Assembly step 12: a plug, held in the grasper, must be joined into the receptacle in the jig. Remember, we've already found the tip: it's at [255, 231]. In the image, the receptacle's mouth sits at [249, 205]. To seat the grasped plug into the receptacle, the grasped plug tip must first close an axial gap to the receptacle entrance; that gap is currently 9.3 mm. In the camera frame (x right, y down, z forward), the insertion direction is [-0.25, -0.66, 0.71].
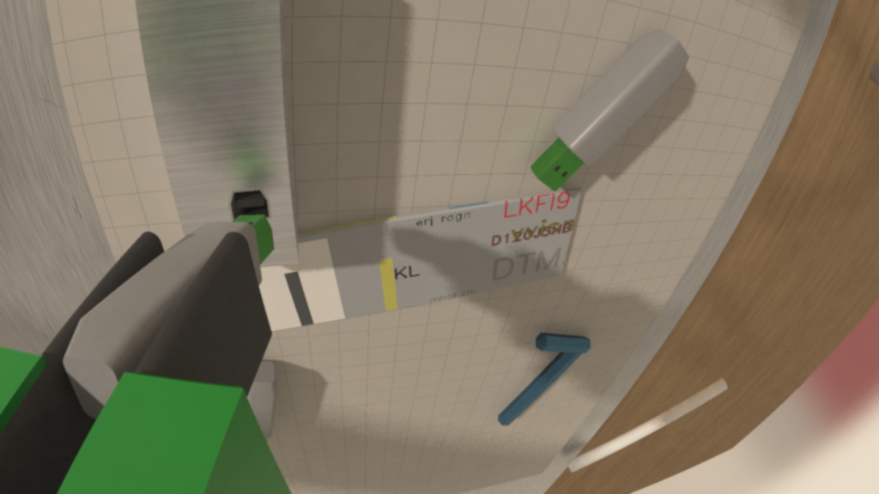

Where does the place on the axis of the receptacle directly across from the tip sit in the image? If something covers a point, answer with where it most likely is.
[246, 232]
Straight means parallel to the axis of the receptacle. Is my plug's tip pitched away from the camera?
Yes.
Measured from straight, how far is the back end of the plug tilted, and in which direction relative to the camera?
16.7°, toward the camera
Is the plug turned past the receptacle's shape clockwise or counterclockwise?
counterclockwise
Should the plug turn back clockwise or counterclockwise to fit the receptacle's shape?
clockwise
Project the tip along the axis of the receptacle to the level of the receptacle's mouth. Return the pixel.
[256, 204]
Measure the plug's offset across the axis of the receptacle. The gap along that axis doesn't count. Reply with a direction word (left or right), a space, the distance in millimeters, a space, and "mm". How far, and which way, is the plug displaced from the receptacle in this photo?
right 1.7 mm
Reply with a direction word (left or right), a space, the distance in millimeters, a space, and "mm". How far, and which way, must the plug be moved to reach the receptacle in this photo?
left 1.7 mm
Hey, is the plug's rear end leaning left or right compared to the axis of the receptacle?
left
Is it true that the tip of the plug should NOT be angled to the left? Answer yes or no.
no
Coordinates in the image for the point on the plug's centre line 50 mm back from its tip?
[112, 375]
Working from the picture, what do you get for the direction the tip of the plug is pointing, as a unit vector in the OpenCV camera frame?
[0.02, -0.37, 0.93]
